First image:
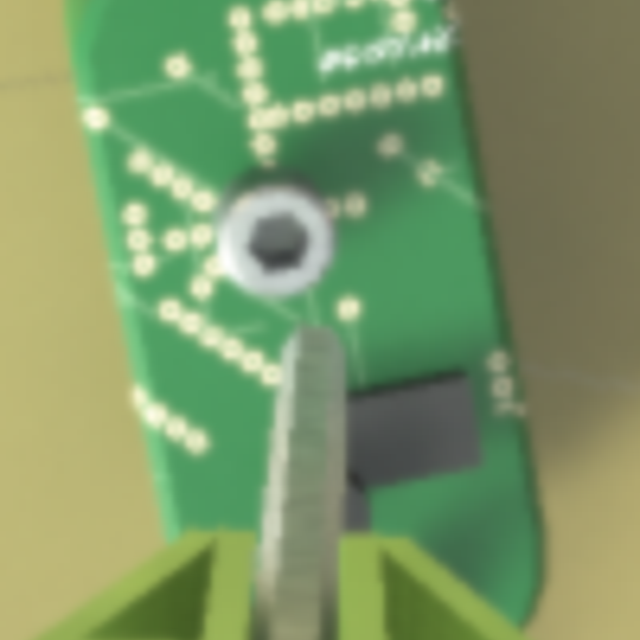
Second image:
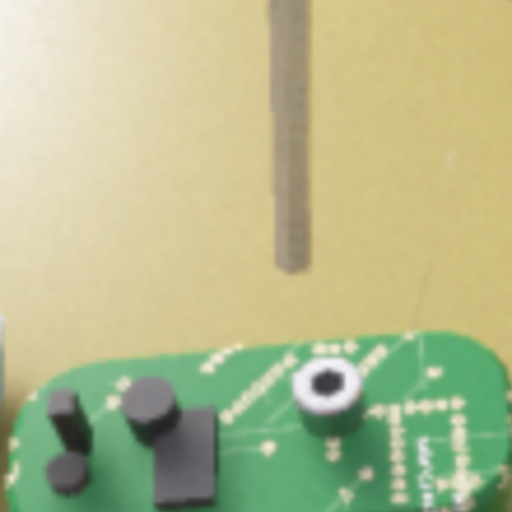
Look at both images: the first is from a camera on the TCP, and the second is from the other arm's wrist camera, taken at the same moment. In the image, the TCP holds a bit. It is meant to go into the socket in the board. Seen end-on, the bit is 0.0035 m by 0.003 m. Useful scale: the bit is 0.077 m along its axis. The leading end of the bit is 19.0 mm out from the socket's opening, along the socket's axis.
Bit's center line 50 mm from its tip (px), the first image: (297, 609)
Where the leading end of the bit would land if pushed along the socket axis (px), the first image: (279, 251)
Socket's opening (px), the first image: (279, 243)
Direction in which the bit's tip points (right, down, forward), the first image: [0.05, -0.08, 1.00]

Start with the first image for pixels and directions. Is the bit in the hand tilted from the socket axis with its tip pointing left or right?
Right

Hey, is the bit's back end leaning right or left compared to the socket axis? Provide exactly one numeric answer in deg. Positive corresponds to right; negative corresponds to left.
-4
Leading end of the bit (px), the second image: (294, 263)

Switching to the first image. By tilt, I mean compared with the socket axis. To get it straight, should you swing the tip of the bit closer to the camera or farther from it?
closer

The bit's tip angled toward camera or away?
away

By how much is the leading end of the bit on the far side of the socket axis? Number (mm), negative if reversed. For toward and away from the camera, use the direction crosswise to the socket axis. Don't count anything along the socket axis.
0.5
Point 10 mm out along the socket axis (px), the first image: (296, 292)
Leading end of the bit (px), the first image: (314, 351)

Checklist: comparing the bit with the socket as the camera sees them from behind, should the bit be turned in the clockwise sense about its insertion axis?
No
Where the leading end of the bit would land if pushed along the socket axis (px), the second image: (321, 383)
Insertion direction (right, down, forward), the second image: [-0.01, 0.57, 0.82]
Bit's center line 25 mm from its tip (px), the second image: (290, 37)
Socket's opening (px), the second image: (327, 383)
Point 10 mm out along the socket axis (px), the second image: (313, 323)
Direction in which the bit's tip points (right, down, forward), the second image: [-0.13, 0.66, 0.74]
